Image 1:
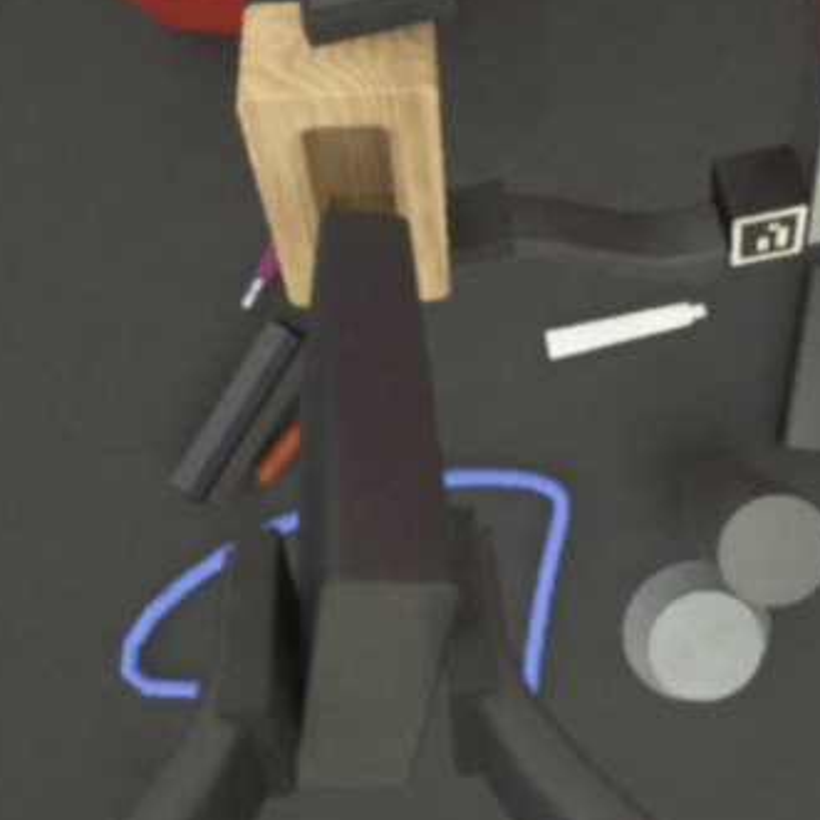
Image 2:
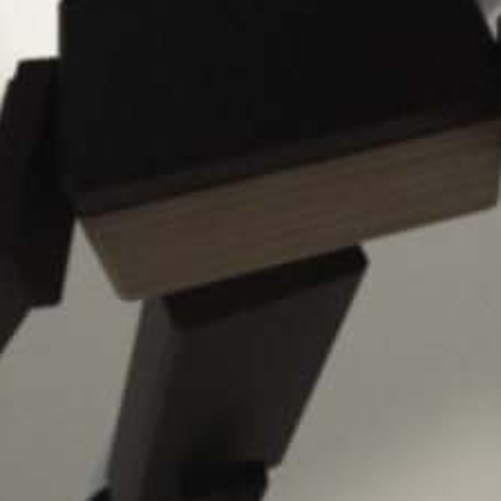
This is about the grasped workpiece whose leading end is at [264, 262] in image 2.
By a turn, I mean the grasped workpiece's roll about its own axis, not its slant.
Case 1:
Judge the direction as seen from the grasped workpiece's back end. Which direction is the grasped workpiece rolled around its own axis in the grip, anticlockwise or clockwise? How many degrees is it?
13.9° clockwise
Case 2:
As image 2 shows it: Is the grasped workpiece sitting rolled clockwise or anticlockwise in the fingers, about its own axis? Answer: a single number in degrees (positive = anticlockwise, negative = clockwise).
13.9
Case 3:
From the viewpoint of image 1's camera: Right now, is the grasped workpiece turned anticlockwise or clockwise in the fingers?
Clockwise
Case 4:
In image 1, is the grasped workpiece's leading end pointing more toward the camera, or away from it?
Away
